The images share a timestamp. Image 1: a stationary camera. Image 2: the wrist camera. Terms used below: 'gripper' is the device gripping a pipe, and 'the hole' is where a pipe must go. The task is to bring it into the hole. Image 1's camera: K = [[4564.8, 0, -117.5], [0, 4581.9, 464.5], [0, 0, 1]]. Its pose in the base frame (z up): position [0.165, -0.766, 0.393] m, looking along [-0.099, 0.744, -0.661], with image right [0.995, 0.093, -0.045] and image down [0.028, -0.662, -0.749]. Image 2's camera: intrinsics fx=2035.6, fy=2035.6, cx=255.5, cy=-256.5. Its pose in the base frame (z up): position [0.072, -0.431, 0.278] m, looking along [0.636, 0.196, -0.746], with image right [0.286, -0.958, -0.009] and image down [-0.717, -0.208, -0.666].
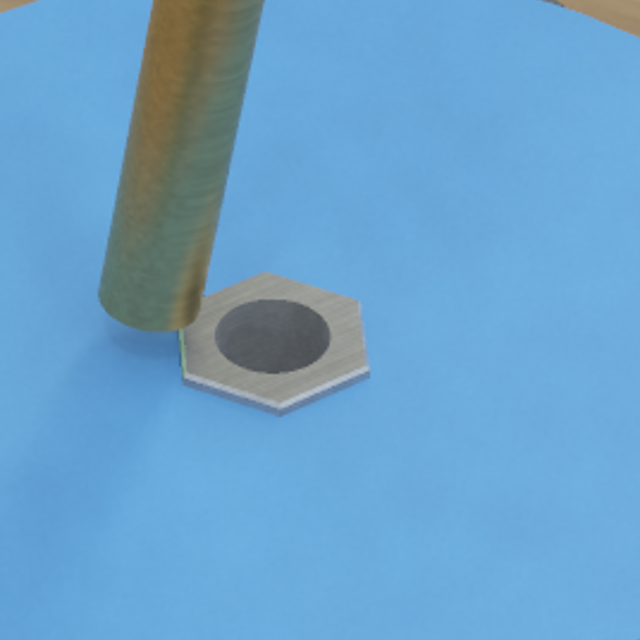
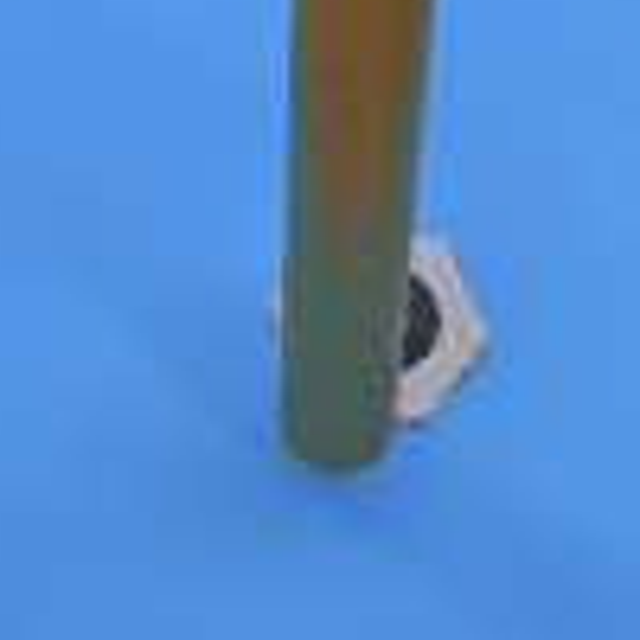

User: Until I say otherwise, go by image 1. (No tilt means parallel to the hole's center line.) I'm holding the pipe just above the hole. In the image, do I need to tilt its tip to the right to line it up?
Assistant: Yes

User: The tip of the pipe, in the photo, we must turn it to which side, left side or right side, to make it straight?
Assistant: right

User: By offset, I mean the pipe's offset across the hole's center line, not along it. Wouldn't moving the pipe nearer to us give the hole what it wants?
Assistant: Yes

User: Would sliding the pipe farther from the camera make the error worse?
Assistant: Yes
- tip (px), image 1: (149, 299)
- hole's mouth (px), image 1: (272, 335)
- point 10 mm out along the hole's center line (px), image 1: (273, 257)
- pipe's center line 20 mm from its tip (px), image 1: (181, 137)
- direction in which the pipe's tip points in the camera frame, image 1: [-0.12, 0.75, 0.65]
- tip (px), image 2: (337, 421)
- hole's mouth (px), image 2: (378, 317)
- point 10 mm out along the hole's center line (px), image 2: (383, 266)
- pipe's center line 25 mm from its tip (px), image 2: (348, 244)
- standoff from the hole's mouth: 3.7 mm
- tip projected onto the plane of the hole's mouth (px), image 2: (336, 438)
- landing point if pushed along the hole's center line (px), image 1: (149, 327)

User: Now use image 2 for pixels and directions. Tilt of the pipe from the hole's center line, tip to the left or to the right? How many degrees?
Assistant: 0 degrees

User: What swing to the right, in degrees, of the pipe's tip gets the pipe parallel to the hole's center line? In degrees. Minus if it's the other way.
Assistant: 0

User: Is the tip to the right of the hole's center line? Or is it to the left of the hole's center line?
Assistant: left

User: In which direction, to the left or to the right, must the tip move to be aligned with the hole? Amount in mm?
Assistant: 3.1 mm right
